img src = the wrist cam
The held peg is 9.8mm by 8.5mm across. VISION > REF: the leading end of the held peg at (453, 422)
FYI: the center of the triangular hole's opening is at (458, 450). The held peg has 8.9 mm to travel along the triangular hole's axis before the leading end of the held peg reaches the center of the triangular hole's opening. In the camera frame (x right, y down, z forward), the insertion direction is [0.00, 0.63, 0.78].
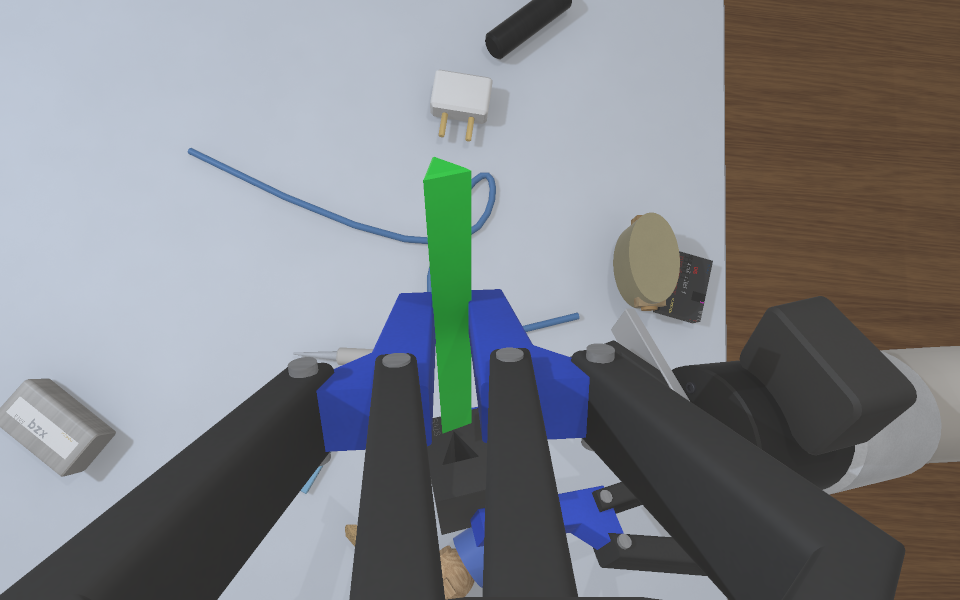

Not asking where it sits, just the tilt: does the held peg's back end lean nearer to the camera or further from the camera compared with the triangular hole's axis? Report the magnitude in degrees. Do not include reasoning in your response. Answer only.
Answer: 8 degrees further
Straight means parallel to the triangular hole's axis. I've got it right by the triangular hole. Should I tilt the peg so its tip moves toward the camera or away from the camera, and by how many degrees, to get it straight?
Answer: Tip away from the camera, 8°
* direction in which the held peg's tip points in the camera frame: [0.00, 0.73, 0.68]
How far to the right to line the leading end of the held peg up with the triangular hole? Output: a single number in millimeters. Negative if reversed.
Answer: 1
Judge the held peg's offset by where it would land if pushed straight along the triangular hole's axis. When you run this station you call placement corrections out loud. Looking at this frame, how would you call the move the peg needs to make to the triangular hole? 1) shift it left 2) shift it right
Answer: 2
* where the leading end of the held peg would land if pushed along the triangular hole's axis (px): (454, 433)
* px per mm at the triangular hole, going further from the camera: 3.0
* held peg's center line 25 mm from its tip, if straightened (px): (451, 382)
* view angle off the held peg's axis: 33 degrees
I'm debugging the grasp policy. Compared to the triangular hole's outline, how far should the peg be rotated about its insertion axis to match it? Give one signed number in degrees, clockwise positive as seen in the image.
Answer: 9°
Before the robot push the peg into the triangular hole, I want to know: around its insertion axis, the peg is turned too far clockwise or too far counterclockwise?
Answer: Too far counterclockwise
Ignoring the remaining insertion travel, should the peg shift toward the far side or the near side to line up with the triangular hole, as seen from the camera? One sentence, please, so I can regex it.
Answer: It should shift toward the near side.
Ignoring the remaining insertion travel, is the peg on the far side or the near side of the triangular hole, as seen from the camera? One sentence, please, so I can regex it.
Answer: It is on the far side.
